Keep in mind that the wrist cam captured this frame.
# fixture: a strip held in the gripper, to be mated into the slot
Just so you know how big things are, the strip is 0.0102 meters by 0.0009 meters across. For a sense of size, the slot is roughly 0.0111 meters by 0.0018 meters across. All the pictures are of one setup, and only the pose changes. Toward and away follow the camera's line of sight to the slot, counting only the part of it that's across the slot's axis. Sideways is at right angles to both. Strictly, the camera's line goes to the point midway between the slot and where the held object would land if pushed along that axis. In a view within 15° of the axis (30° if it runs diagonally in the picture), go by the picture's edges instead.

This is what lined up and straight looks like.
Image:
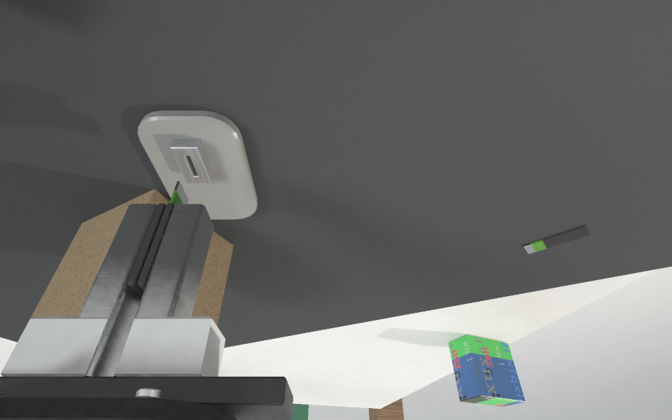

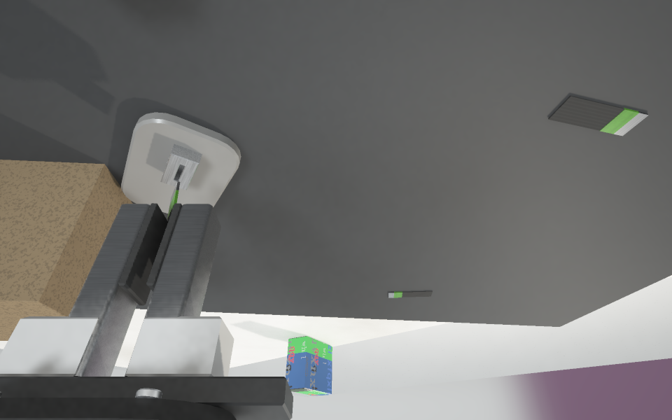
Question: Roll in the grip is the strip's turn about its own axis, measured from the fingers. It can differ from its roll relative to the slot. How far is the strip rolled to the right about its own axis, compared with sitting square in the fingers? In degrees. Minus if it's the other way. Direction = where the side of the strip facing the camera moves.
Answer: 32

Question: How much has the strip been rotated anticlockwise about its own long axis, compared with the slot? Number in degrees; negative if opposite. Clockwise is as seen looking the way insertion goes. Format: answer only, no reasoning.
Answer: 0

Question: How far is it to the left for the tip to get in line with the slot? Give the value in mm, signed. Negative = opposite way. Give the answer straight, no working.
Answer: 1

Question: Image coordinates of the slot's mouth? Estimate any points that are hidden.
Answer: (179, 173)

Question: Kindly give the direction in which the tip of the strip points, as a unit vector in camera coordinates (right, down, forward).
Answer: [-0.13, -0.80, 0.59]

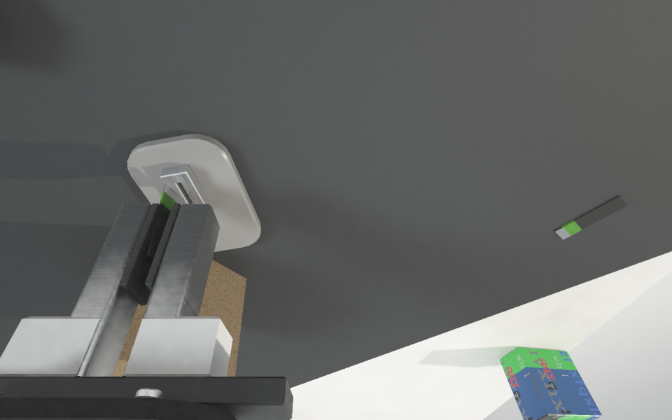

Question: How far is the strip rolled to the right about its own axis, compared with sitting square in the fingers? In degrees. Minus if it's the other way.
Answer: -22

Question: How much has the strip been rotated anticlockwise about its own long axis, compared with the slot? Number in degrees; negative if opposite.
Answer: 13

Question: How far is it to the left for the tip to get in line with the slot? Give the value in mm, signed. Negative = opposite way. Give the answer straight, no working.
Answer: -3

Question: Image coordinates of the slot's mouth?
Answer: (184, 194)

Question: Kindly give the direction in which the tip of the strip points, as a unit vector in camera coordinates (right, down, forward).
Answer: [-0.15, -0.71, 0.68]

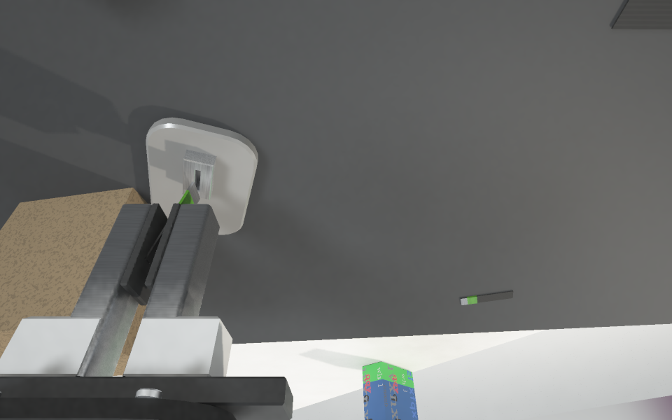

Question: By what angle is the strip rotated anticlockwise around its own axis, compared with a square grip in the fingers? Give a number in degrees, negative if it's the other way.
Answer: -6

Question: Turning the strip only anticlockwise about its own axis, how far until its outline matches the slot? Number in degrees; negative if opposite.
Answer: -12

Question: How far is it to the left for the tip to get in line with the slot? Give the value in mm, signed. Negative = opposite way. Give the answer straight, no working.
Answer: 1

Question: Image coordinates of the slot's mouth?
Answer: (197, 181)

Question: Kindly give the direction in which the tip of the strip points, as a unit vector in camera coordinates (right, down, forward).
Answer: [0.25, -0.79, 0.57]

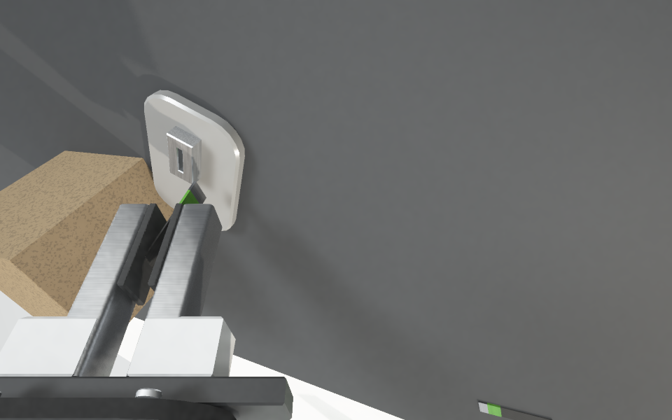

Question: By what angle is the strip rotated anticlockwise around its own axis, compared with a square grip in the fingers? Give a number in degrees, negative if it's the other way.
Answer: 4

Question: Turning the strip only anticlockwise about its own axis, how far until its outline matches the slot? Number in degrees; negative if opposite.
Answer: -17

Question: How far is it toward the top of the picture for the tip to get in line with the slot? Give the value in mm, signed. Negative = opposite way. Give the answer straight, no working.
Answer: 12

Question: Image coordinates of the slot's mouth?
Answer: (180, 160)

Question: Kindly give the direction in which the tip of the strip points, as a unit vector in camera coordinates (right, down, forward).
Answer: [0.33, -0.80, 0.49]

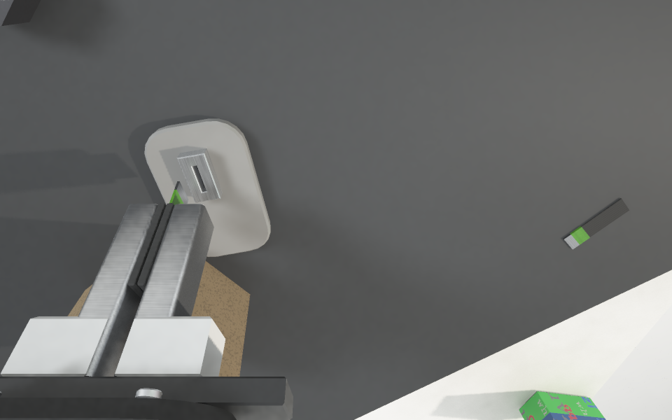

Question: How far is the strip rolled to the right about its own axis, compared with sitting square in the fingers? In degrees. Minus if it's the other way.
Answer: 0

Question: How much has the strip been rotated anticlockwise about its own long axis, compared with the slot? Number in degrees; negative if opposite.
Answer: -7

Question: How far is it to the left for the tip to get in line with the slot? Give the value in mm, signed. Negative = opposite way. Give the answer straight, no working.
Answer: -3

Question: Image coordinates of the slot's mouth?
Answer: (199, 179)

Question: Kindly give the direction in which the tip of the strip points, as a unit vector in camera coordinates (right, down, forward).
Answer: [0.00, -0.78, 0.63]

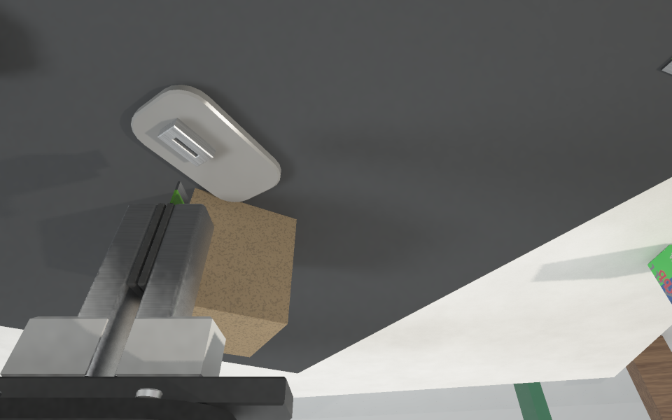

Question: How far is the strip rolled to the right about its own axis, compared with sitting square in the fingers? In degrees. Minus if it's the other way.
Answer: 0

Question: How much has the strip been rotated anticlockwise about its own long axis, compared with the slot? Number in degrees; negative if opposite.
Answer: -33

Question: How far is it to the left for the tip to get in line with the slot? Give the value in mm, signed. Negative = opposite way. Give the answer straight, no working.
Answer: 5

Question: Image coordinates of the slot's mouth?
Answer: (186, 148)

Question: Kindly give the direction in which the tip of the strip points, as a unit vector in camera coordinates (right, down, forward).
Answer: [0.01, -0.78, 0.63]

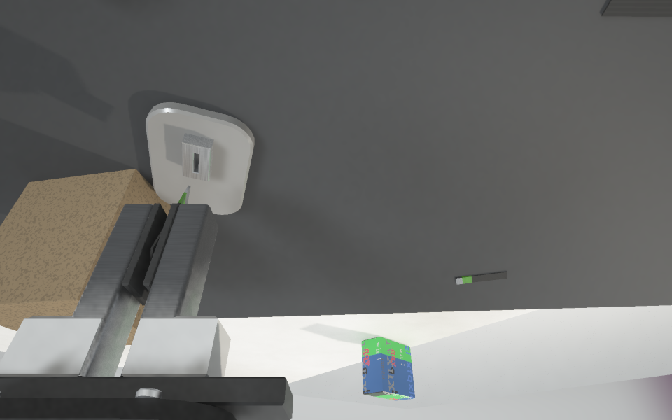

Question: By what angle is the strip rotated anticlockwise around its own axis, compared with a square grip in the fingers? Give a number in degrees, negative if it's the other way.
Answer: -22

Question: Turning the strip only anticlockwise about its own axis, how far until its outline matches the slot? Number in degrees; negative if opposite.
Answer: 3

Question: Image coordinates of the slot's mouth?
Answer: (195, 163)

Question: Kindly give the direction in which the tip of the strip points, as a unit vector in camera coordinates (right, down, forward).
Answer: [0.05, -0.63, 0.77]
